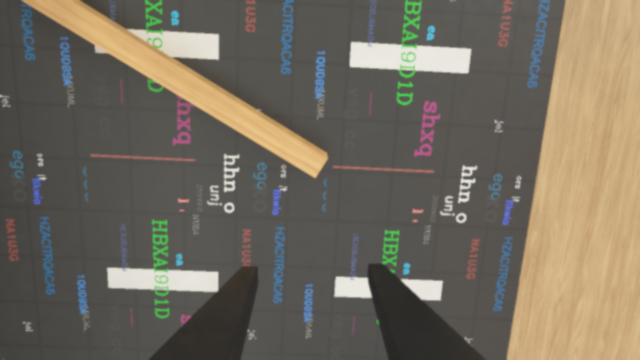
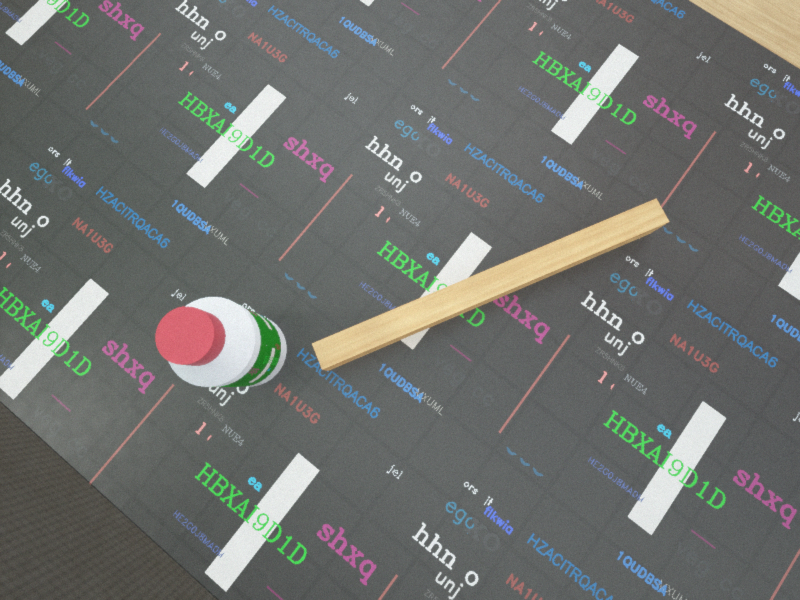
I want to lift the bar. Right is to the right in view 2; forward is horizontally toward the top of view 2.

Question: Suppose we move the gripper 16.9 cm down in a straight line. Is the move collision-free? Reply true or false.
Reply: true
